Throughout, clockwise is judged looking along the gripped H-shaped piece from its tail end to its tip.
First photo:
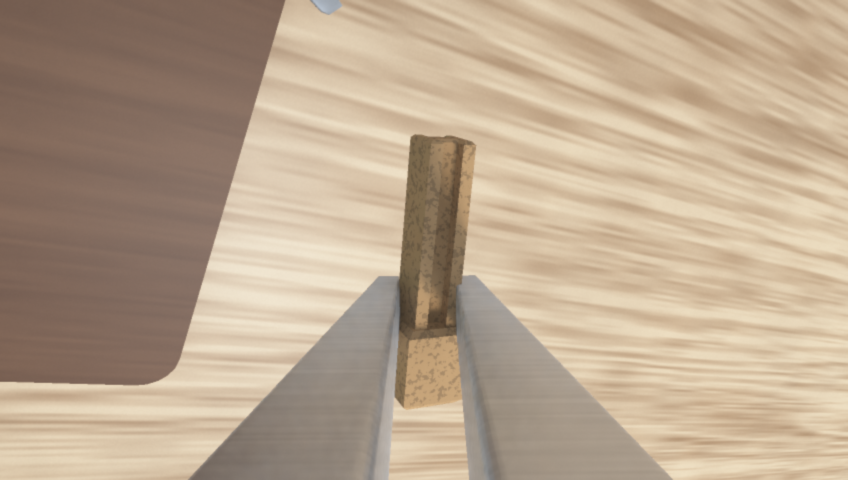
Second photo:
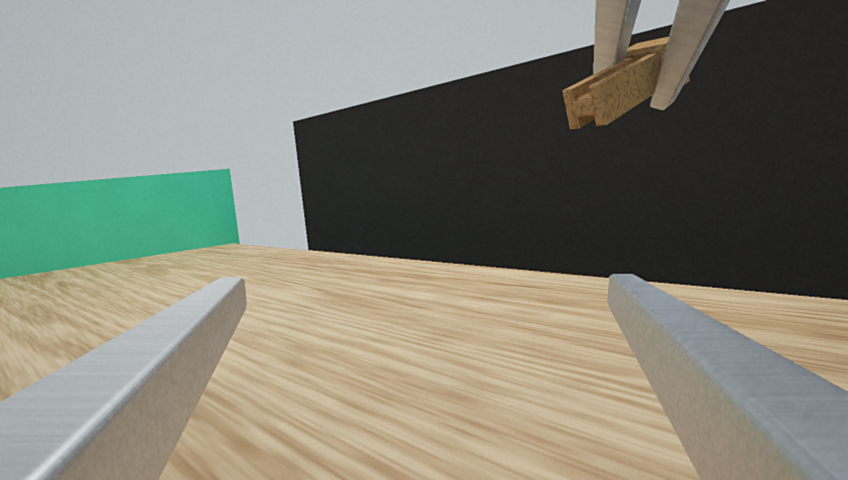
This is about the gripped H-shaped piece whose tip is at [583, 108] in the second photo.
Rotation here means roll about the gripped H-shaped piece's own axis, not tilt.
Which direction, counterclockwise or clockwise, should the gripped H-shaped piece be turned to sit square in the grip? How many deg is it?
counterclockwise, 25°

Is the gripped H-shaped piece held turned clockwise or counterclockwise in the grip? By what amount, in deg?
clockwise, 25°

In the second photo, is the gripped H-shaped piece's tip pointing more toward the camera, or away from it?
toward
